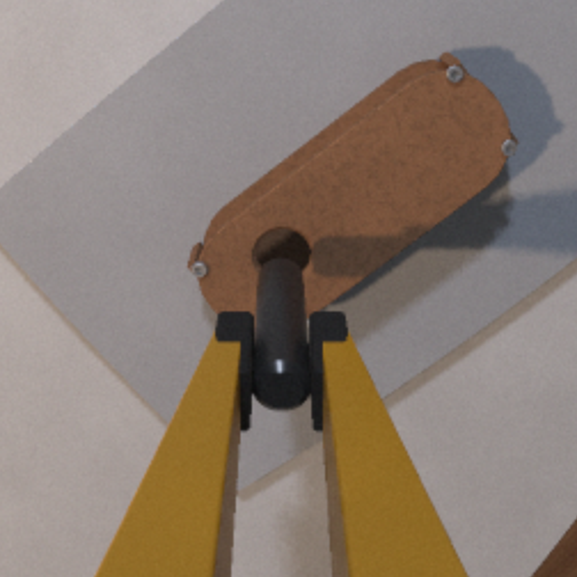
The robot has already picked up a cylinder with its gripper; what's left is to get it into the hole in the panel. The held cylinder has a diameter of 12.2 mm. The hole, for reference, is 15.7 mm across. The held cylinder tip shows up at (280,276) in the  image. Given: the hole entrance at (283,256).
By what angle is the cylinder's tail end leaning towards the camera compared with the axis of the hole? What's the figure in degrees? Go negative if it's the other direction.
0
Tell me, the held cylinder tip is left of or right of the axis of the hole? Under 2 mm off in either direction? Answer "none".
none
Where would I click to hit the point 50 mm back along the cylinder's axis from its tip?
(281,368)
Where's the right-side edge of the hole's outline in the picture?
(311,256)
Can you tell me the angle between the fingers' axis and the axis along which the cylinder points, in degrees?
0°
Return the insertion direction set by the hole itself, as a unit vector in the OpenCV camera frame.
[0.00, -0.22, 0.98]
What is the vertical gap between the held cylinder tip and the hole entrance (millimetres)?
14.5 mm
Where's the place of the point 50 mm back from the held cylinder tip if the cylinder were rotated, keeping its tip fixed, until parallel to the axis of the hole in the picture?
(280,368)
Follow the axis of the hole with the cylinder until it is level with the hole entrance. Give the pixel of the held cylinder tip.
(280,256)
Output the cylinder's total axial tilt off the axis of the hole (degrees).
0°
